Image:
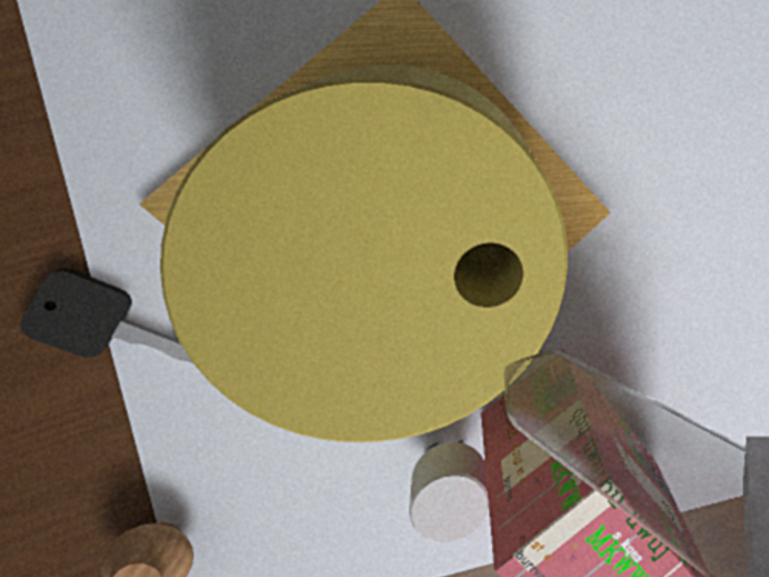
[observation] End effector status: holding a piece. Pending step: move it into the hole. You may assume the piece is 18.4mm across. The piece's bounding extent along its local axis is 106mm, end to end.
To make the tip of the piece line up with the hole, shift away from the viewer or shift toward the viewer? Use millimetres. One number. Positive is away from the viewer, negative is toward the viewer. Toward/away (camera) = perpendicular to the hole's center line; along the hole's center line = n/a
-3.3

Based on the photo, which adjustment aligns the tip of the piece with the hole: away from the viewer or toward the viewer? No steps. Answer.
toward

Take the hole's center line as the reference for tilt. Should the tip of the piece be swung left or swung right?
It should be swung right.

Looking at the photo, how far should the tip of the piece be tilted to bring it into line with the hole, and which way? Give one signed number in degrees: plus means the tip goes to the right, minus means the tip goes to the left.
21°

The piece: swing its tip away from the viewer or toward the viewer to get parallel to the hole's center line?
toward

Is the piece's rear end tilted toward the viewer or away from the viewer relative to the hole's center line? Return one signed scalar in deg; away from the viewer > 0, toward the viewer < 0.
-4
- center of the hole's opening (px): (489, 275)
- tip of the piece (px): (512, 371)
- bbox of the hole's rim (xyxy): [453, 242, 523, 307]
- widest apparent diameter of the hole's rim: 70 px
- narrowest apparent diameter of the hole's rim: 64 px
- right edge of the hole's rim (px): (523, 268)
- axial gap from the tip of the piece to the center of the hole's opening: 60.2 mm
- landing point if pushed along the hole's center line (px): (496, 284)
